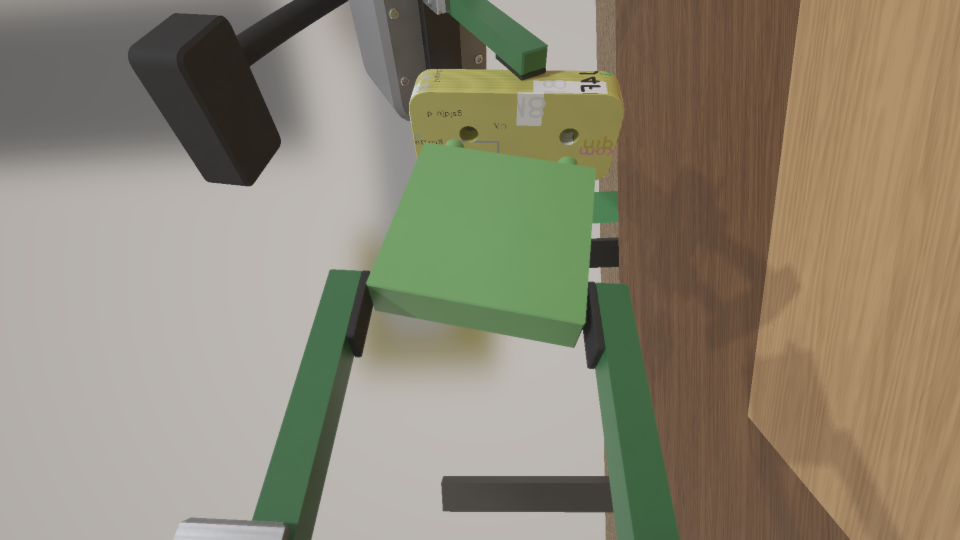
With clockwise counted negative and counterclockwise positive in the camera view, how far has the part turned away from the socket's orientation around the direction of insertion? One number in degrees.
-3.3°

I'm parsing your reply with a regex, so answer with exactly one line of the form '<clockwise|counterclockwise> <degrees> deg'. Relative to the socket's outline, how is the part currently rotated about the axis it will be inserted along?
clockwise 3.3 deg

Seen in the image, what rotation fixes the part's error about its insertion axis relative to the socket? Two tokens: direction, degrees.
anticlockwise 3.3

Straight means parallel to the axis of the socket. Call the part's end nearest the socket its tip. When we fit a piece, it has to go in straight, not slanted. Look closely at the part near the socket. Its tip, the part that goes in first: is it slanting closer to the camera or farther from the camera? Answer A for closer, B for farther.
A

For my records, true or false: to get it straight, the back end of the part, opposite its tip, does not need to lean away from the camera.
True

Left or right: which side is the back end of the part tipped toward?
Left

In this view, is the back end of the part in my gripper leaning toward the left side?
Yes

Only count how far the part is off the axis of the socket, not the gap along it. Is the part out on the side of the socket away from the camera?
No

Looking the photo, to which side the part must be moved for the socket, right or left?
Right

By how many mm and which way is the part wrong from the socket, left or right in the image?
2.5 mm left
